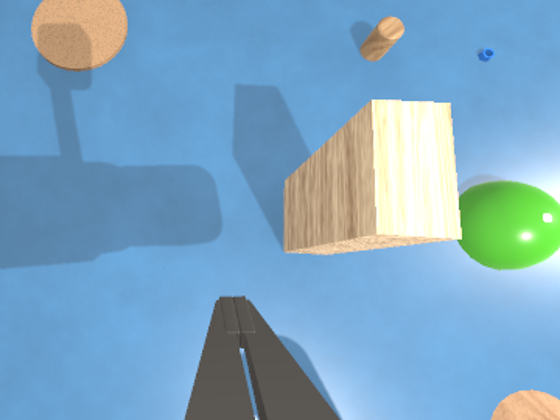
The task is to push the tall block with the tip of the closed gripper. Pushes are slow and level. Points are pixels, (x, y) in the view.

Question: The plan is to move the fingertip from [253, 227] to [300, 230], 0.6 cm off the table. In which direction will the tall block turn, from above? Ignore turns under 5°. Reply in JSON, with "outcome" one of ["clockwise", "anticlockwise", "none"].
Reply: {"outcome": "anticlockwise"}
